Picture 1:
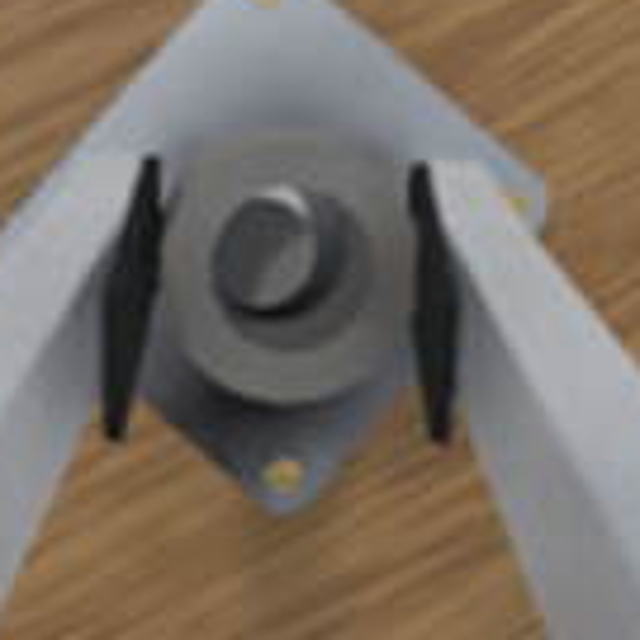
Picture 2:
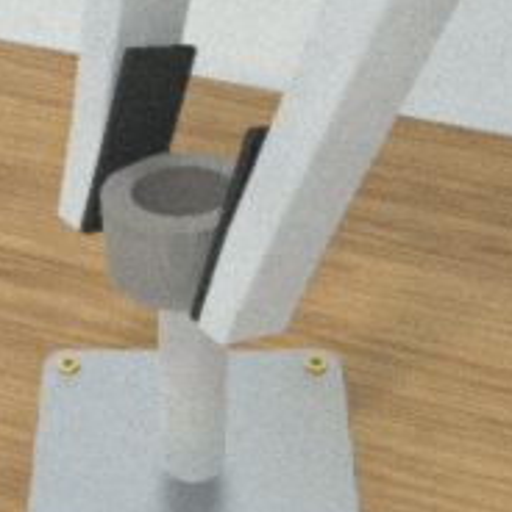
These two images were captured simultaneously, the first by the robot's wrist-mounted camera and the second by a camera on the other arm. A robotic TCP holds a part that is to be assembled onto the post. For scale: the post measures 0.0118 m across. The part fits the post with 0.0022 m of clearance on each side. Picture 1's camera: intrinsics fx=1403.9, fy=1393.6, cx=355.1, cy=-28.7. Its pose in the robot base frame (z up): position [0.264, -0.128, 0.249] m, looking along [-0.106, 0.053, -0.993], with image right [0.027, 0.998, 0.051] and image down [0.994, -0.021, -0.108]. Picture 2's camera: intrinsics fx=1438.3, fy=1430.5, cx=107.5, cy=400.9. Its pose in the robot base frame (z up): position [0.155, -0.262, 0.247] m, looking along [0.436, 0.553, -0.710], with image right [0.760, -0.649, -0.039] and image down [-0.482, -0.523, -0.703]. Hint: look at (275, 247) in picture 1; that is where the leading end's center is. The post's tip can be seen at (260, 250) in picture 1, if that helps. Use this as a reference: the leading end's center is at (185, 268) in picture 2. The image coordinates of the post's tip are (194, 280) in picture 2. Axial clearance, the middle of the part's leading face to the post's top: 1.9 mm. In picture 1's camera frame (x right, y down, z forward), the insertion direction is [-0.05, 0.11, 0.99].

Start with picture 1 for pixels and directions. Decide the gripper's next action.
Swing the part's back end 7° left and 4° up in the image, pivoting on its leading end. Shift the part 1.5 mm left. Then guide it straight on.
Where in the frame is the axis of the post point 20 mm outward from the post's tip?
(257, 269)
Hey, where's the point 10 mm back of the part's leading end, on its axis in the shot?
(286, 262)
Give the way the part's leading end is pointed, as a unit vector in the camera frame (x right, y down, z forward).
[-0.17, 0.05, 0.98]
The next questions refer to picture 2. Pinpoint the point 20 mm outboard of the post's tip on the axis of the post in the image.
(194, 181)
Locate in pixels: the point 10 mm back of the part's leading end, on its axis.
(183, 215)
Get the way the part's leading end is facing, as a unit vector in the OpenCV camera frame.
[0.07, 0.79, 0.61]
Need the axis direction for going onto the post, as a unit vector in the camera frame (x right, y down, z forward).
[0.04, 0.70, 0.71]
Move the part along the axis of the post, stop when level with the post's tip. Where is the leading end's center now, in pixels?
(185, 276)
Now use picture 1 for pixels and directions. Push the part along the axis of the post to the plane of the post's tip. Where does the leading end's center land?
(275, 245)
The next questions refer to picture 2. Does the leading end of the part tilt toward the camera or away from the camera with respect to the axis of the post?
toward
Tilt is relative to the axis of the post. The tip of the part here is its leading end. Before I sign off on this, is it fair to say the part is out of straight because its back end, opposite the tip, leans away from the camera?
Yes
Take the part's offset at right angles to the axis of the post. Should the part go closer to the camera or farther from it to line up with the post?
Closer
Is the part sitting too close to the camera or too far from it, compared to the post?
Too far
